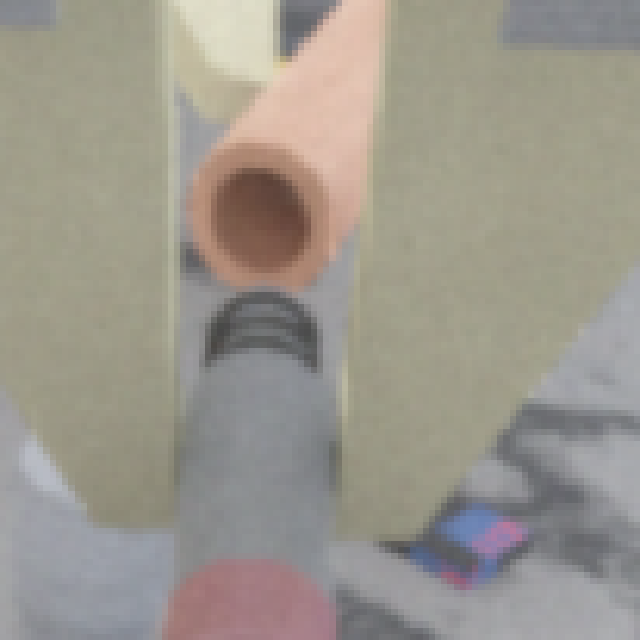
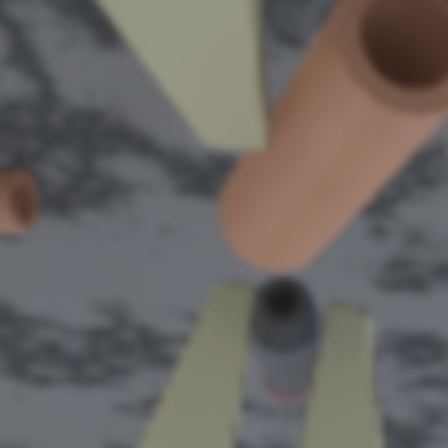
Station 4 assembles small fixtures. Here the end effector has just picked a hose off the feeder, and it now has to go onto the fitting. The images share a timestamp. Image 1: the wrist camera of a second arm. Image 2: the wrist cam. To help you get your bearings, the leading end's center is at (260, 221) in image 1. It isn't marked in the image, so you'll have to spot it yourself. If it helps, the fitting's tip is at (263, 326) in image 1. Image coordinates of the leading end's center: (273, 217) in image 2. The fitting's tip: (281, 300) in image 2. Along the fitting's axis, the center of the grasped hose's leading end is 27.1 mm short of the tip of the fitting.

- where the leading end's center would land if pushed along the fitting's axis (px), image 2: (282, 275)
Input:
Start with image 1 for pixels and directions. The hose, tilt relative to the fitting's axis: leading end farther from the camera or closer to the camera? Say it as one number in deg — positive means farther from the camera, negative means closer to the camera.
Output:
-4
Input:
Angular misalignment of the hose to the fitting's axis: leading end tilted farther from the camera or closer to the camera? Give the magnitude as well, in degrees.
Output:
closer, 4°
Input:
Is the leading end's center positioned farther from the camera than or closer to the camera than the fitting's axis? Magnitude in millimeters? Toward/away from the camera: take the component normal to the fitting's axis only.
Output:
farther, 4.4 mm
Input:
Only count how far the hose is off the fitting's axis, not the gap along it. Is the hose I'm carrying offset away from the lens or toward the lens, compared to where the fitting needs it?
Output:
It's offset away from the lens.
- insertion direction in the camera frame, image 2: [-0.01, 0.11, 0.99]
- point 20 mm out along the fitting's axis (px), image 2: (275, 262)
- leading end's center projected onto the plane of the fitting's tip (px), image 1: (252, 368)
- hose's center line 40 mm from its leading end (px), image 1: (369, 81)
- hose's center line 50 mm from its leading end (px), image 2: (393, 61)
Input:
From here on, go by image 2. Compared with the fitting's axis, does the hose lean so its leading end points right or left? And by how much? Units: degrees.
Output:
left, 18°
